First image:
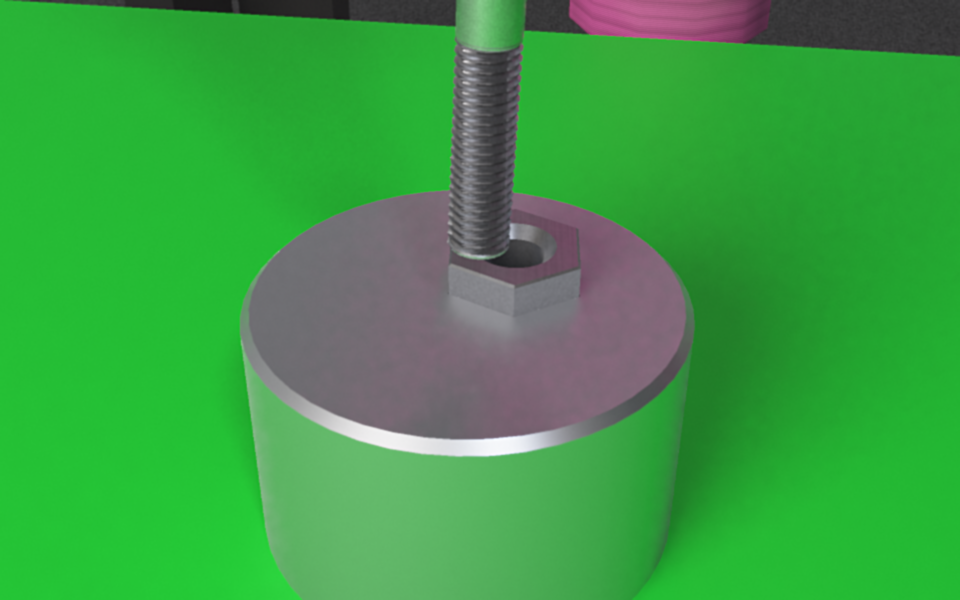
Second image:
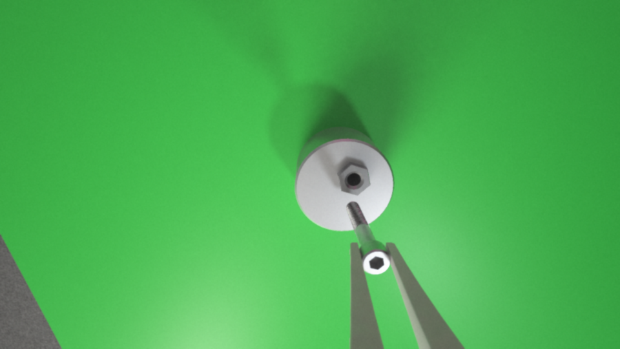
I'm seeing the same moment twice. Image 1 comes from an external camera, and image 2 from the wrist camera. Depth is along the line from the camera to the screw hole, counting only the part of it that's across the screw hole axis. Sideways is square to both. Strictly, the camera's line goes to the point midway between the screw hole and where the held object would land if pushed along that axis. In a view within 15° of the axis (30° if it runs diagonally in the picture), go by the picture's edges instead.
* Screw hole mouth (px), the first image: (514, 245)
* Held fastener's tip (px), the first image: (478, 244)
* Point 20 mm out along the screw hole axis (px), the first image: (517, 141)
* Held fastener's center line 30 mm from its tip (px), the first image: (487, 66)
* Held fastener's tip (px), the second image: (352, 207)
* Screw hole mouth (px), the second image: (354, 180)
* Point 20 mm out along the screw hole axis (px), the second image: (358, 191)
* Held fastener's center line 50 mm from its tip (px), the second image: (368, 244)
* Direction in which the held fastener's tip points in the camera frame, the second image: [-0.04, -0.32, 0.95]
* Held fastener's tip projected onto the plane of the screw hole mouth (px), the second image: (350, 201)
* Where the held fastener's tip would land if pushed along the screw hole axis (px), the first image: (478, 296)
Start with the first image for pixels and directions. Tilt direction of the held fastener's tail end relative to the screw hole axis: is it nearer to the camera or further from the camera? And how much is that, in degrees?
0 deg
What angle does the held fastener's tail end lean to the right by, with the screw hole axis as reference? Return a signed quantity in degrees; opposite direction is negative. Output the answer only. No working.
2
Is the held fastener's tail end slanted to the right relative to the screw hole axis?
Yes
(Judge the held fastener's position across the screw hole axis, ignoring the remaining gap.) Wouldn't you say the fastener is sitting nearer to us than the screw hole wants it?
Yes
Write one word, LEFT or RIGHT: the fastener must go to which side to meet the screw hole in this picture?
RIGHT
